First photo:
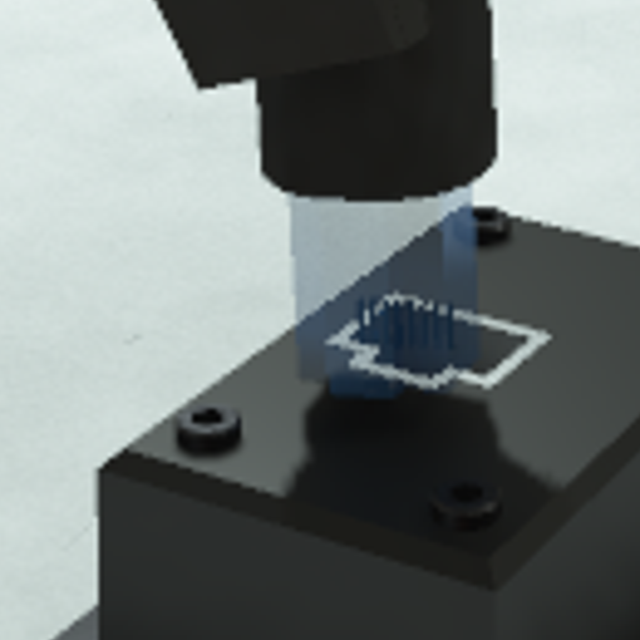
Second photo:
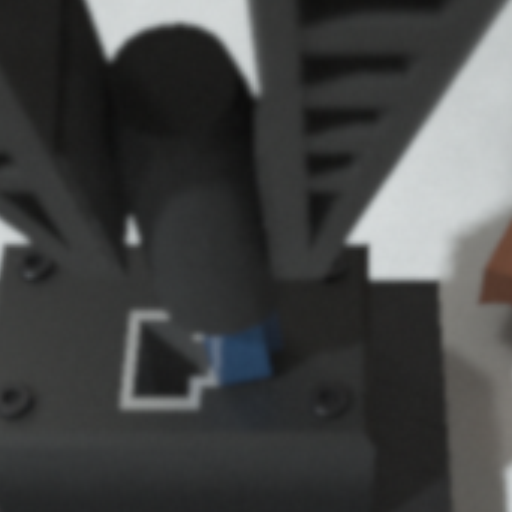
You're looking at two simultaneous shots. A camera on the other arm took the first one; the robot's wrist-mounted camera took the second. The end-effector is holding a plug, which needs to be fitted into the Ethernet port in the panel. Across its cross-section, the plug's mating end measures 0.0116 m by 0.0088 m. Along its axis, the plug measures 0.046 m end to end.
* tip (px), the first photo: [390, 370]
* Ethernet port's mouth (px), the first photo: [439, 339]
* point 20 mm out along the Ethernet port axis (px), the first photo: [443, 90]
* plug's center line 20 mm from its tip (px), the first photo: [376, 102]
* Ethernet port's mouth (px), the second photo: [164, 358]
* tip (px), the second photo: [237, 341]
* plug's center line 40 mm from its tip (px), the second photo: [182, 123]
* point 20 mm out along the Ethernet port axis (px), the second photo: [141, 253]
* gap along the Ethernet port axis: 1.9 mm
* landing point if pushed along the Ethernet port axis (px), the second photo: [238, 350]
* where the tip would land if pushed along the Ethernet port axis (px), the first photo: [390, 394]
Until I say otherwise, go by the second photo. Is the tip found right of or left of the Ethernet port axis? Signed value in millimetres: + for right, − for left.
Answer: 9.3
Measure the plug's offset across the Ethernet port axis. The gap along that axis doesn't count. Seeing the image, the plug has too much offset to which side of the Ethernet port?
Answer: The right
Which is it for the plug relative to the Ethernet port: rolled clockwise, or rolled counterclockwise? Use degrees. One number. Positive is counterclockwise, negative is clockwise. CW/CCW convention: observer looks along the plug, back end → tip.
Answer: 11
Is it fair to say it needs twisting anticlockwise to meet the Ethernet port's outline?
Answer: No
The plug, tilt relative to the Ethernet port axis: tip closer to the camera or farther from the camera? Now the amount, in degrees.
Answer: farther, 5°
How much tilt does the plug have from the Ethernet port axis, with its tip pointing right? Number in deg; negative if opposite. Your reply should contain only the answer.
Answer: 4
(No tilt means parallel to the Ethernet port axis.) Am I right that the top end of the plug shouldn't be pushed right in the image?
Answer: No
